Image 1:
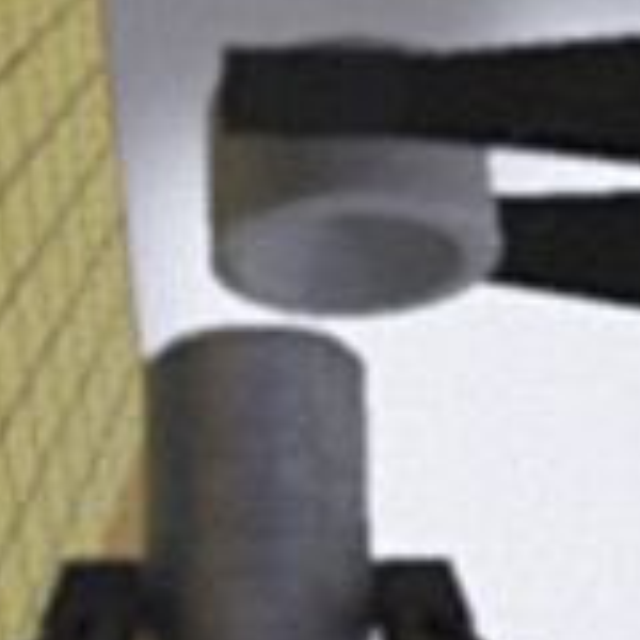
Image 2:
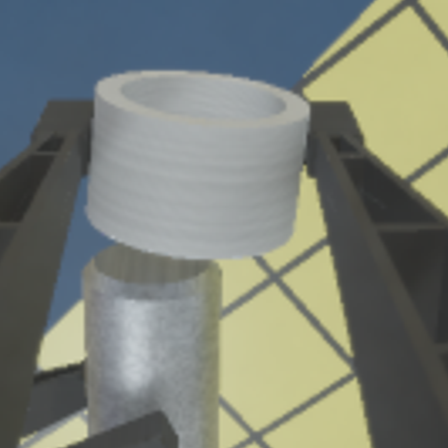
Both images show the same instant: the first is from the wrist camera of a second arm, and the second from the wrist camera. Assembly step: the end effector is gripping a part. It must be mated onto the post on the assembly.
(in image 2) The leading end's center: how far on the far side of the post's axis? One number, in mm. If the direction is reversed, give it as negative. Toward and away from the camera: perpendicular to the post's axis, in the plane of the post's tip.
-10.9
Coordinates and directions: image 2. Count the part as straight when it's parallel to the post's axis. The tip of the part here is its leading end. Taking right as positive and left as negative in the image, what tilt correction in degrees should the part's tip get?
5.4°
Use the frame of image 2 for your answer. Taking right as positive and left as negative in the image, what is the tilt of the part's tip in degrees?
-5.4°
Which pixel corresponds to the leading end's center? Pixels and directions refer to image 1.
(353, 264)
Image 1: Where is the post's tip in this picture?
(255, 349)
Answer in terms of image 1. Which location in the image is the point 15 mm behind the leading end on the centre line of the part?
(347, 144)
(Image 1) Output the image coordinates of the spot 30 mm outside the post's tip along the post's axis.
(252, 87)
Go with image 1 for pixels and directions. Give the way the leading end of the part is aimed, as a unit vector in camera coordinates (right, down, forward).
[0.01, 0.95, -0.30]
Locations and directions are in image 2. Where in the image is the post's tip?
(152, 260)
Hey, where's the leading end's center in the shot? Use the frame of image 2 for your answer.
(190, 219)
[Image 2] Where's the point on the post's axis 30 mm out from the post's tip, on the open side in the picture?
(151, 85)
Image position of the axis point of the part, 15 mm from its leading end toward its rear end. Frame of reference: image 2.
(200, 125)
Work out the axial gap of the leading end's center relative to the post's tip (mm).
11.6 mm
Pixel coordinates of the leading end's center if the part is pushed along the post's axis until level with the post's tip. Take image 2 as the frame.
(189, 288)
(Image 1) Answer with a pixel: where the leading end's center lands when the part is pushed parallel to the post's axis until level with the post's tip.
(355, 366)
